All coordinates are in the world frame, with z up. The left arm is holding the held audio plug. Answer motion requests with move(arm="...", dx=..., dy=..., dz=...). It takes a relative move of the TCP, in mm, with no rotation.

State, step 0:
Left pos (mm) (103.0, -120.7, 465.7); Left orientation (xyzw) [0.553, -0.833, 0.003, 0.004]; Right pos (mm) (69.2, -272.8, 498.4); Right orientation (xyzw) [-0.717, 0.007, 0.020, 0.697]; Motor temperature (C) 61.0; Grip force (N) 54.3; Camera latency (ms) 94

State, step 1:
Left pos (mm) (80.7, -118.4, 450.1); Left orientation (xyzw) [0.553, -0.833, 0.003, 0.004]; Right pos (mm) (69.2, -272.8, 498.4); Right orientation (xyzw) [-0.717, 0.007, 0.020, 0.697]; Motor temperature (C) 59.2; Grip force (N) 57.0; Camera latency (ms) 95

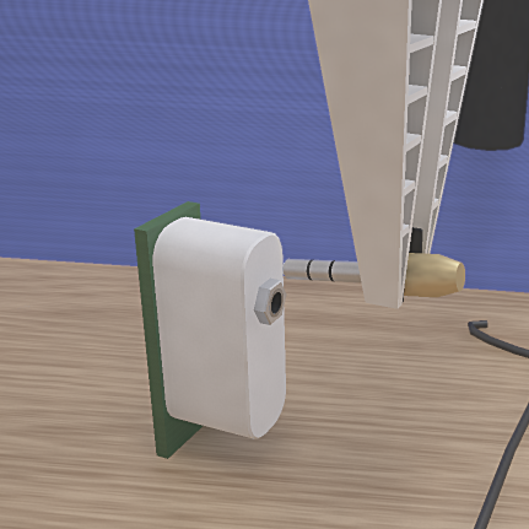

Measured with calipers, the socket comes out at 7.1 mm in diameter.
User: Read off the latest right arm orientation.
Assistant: [-0.717, 0.007, 0.020, 0.697]
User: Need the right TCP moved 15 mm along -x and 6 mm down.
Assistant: move(arm="right", dx=-15.0, dy=0.0, dz=-6.0)
